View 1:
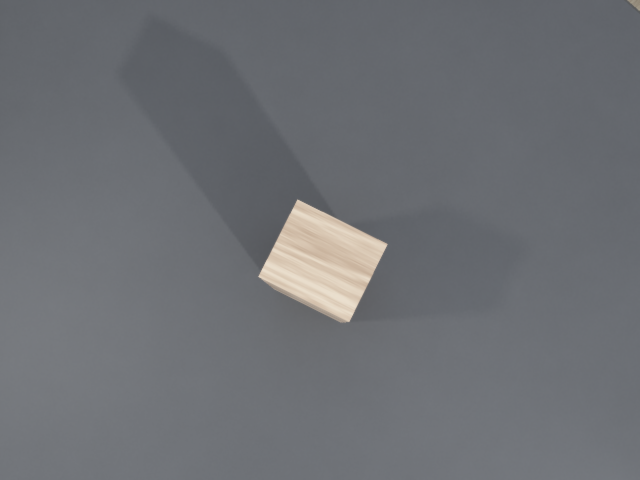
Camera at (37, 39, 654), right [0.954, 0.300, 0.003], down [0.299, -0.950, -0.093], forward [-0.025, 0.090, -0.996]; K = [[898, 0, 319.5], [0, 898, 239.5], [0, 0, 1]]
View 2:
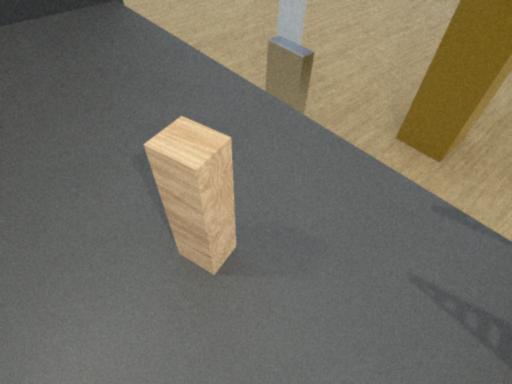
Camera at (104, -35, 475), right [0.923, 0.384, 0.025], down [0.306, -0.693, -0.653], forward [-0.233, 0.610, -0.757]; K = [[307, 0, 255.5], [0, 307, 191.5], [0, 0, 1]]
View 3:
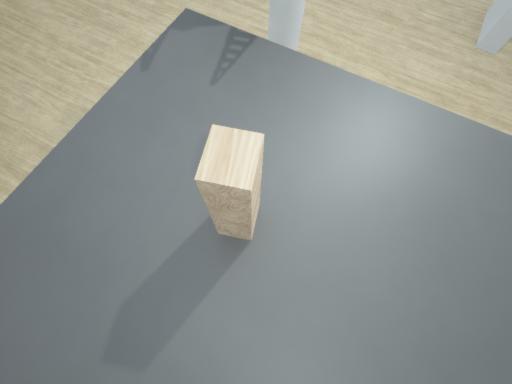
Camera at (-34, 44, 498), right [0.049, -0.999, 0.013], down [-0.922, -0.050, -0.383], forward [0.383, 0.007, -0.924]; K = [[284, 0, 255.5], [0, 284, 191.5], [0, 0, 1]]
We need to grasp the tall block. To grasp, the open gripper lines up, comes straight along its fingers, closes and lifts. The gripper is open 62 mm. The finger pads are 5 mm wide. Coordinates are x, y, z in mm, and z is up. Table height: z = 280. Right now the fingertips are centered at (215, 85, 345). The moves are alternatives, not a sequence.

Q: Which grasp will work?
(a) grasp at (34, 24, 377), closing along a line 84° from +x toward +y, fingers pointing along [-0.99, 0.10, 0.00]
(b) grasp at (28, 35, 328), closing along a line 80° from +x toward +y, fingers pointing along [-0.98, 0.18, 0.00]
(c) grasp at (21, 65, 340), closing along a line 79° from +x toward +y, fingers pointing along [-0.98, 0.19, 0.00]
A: (c)
